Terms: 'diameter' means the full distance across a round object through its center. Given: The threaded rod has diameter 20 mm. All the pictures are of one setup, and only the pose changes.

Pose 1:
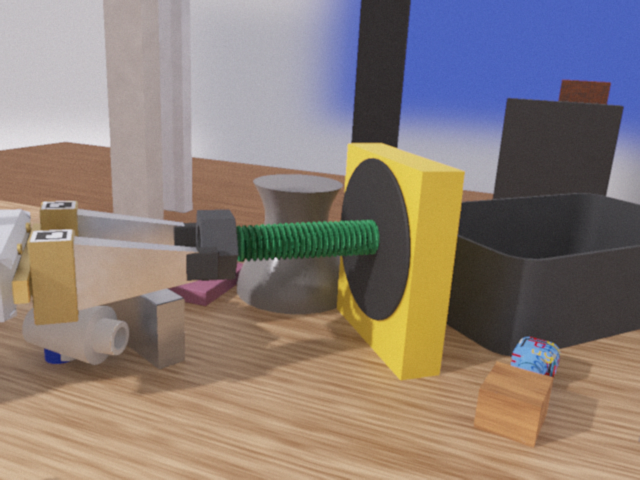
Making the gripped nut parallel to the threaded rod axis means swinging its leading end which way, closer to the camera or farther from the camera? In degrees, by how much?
Farther, 2.2 deg
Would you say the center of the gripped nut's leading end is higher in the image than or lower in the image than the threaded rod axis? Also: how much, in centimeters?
0.0 cm
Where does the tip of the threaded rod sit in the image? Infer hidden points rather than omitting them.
(237, 243)

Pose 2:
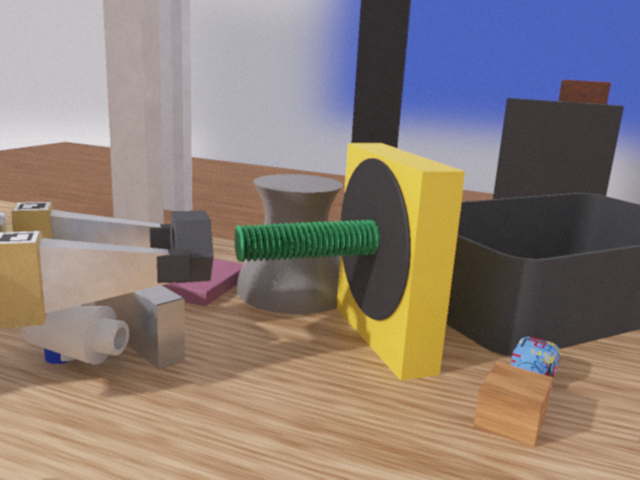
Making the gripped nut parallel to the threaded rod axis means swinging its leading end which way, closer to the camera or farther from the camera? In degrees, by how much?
0.0 deg
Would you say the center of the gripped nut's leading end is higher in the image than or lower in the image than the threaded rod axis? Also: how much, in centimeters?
0.0 cm
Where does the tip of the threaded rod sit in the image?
(237, 243)

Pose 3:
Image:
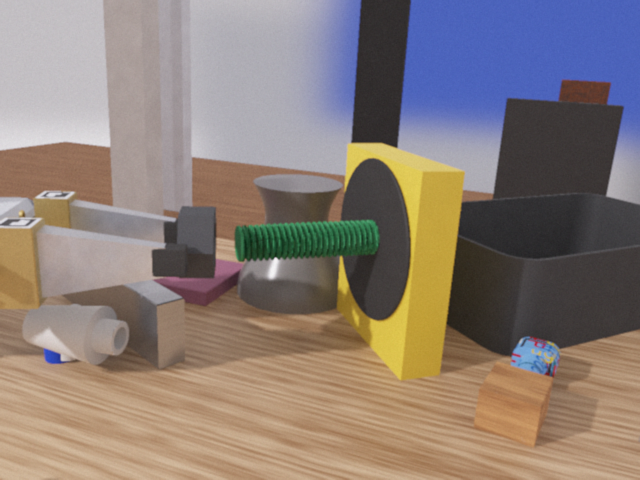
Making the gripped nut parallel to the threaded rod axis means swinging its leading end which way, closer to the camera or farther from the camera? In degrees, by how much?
Farther, 11.2 deg
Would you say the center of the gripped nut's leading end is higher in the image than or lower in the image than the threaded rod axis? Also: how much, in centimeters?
Higher, 0.1 cm
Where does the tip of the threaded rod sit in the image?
(237, 243)

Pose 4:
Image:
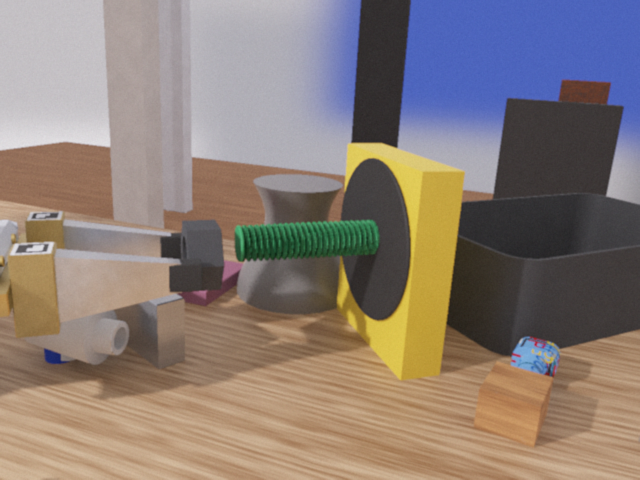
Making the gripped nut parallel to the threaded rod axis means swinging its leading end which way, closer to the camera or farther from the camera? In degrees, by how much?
0.0 deg
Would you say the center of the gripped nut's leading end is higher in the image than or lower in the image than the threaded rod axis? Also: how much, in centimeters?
Lower, 0.5 cm
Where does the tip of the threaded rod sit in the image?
(237, 243)

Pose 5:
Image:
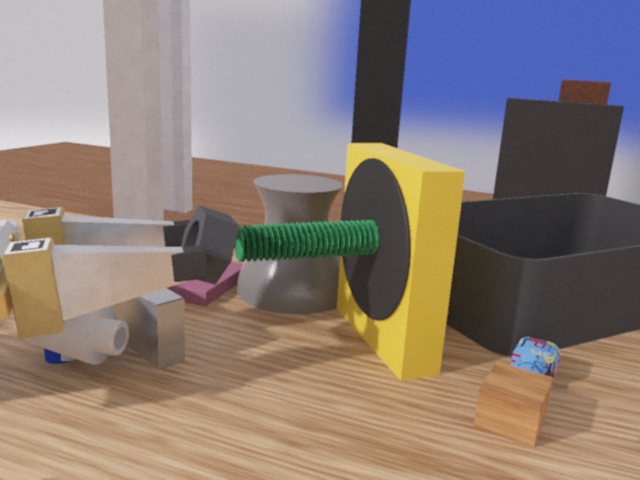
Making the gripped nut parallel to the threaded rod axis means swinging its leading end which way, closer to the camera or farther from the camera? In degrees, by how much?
Closer, 9.0 deg
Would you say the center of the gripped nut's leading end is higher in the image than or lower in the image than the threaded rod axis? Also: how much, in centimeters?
Lower, 0.3 cm
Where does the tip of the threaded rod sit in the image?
(237, 243)

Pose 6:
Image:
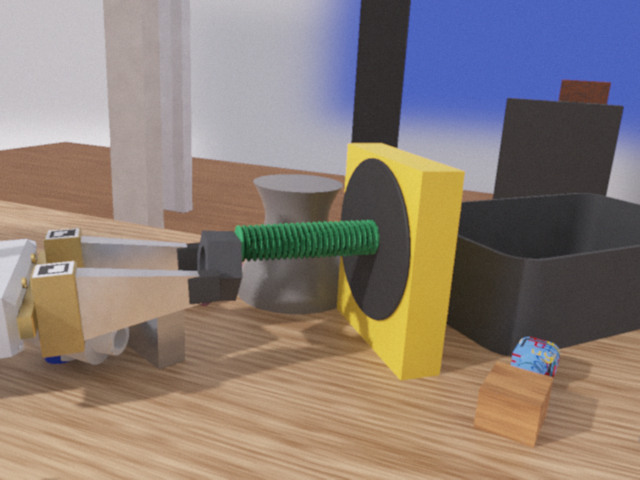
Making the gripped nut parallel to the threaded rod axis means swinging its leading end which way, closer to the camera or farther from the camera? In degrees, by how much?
Closer, 1.3 deg
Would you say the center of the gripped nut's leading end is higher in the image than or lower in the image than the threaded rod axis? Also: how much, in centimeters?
Lower, 1.1 cm
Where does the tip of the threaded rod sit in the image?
(237, 243)

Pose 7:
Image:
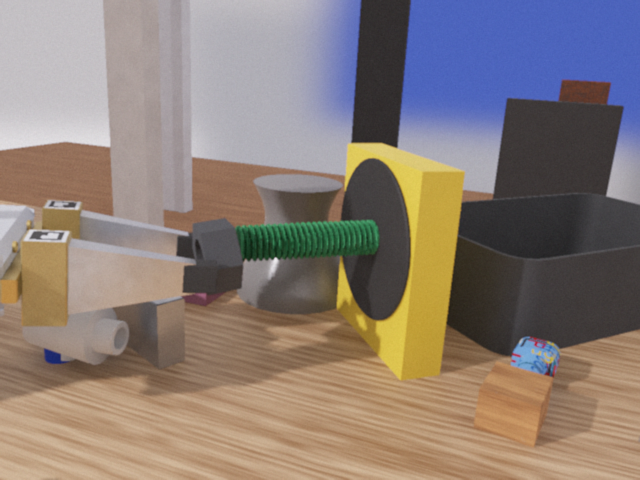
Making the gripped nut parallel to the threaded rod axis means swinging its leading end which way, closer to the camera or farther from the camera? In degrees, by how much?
Closer, 1.9 deg
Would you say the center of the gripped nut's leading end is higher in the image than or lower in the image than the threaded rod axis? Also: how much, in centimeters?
Lower, 0.5 cm
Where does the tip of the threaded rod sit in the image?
(237, 243)

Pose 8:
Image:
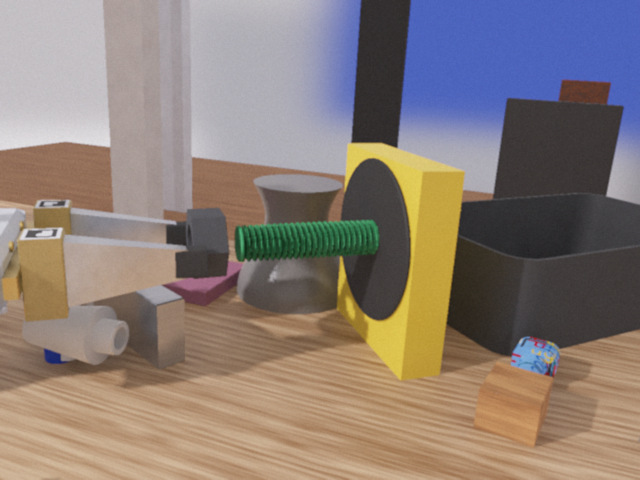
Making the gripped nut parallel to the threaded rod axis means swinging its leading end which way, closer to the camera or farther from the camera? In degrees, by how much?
Farther, 0.5 deg
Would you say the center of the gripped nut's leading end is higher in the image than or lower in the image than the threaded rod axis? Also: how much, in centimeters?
Higher, 0.2 cm
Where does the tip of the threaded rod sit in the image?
(237, 243)
